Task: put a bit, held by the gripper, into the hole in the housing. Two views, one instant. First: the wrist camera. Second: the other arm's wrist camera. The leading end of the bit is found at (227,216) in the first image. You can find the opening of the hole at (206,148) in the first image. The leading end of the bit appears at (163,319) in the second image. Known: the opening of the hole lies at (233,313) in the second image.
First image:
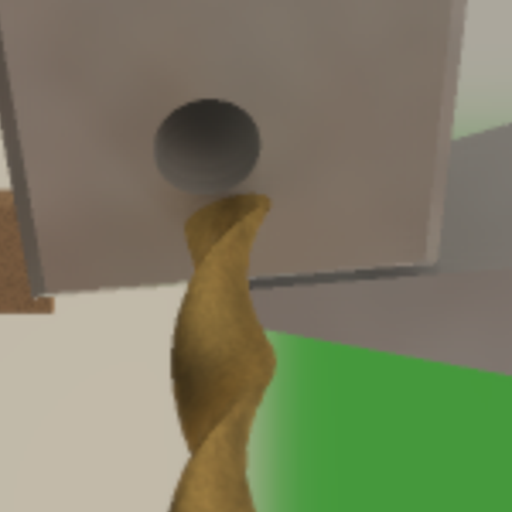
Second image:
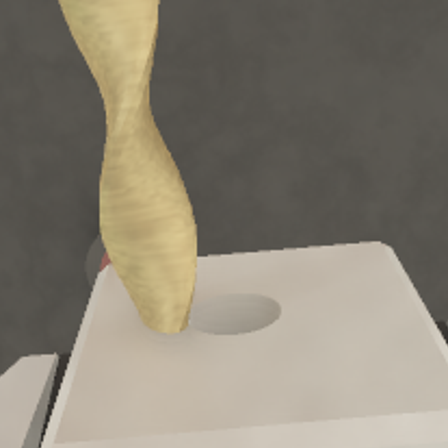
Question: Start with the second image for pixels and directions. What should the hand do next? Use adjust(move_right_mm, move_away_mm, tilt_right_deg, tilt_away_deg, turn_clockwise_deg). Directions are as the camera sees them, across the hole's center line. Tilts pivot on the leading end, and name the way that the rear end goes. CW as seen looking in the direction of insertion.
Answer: adjust(6.9, 1.1, 2, -6, 0)
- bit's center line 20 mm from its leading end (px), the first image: (223,367)
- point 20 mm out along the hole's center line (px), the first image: (225,288)
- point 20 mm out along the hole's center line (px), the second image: (215,109)
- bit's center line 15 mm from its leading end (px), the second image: (137,166)
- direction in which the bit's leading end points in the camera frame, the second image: [0.12, 0.93, 0.35]
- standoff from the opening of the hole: 0.001 m
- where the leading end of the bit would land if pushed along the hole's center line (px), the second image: (164,325)
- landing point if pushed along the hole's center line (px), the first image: (226,212)

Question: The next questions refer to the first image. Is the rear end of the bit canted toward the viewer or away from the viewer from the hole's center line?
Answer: away

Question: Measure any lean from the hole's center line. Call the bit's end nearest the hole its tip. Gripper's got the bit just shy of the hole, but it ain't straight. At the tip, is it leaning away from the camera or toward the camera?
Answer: Toward
